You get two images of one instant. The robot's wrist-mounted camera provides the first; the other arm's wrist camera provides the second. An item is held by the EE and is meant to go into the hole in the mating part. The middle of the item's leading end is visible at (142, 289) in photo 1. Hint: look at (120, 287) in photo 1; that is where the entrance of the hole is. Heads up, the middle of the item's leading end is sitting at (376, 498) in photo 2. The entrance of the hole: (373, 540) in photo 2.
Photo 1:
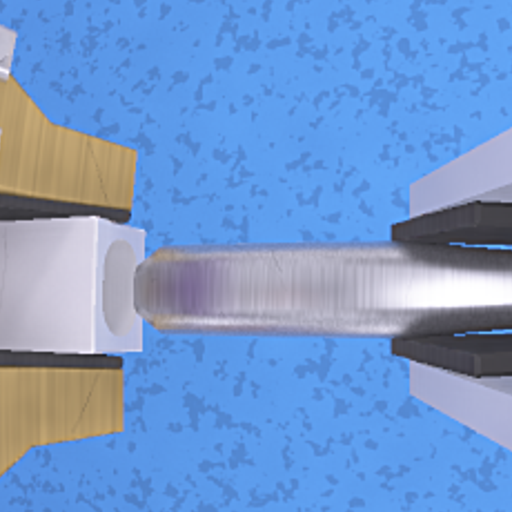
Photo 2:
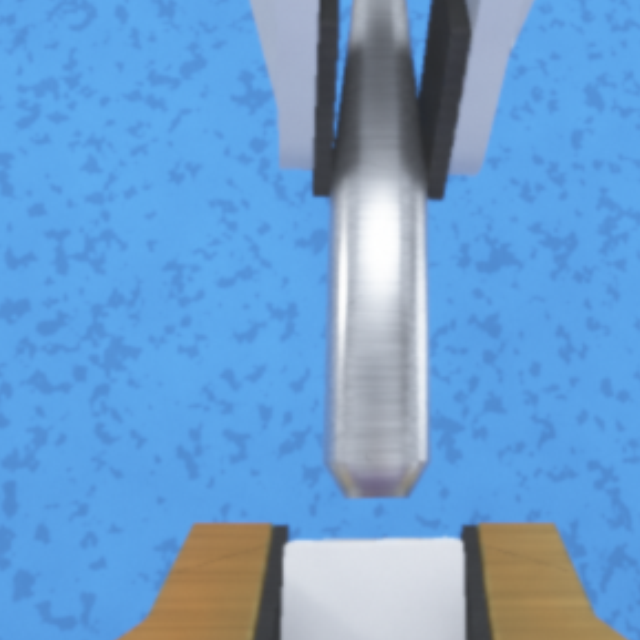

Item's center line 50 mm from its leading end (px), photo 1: (484, 289)
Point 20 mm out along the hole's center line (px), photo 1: (240, 287)
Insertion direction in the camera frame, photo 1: [-0.99, 0.00, 0.11]
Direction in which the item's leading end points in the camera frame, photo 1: [-0.99, 0.00, 0.11]
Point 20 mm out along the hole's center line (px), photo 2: (374, 369)
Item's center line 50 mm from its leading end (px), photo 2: (379, 112)
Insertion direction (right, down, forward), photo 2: [0.02, 0.94, -0.35]
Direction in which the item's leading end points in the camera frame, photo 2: [0.01, 0.94, -0.35]
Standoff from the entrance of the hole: 4.6 mm
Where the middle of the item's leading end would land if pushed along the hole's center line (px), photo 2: (376, 540)
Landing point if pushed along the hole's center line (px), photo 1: (116, 289)

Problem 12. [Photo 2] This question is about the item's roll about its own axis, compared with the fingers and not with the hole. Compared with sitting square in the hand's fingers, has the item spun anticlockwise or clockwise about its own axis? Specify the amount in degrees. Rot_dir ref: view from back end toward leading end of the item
Clockwise, 3°
